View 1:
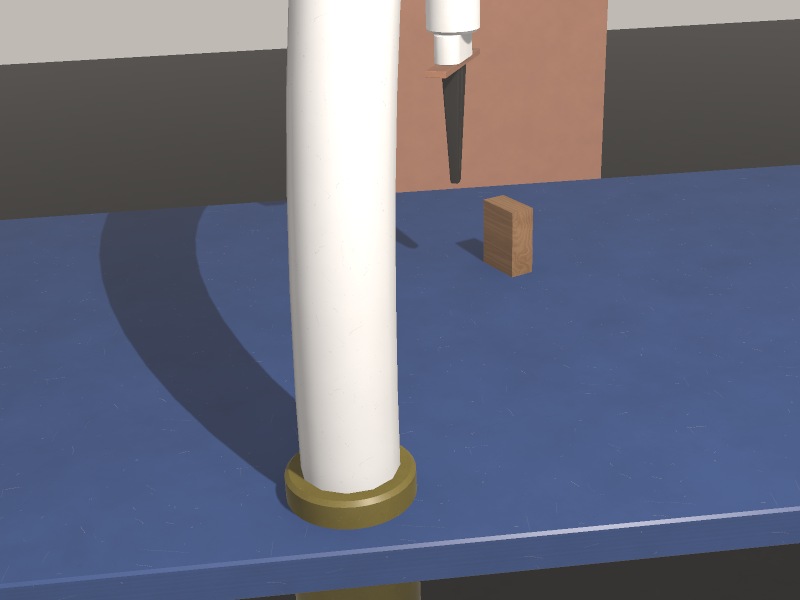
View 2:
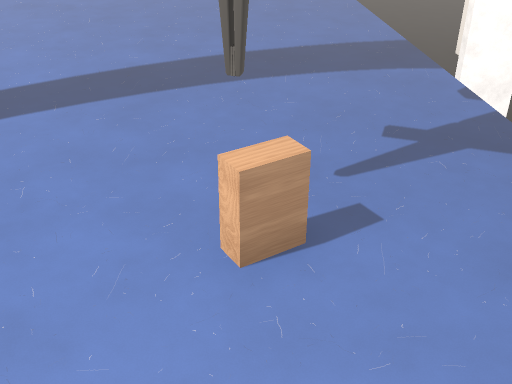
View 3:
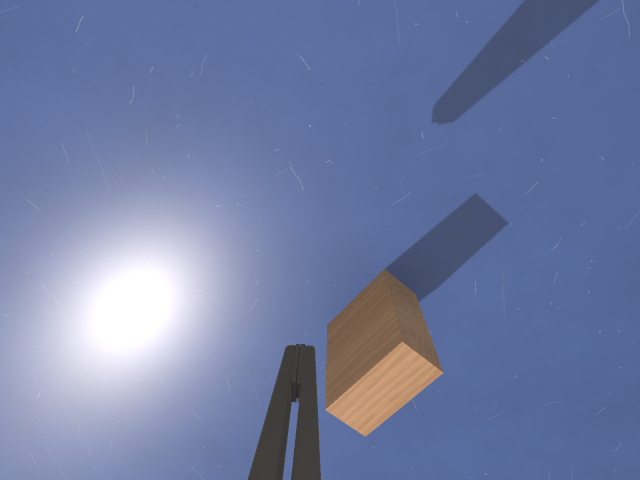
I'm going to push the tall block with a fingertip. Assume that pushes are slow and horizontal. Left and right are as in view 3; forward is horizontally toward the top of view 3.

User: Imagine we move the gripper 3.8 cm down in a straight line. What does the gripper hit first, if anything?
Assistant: Nothing
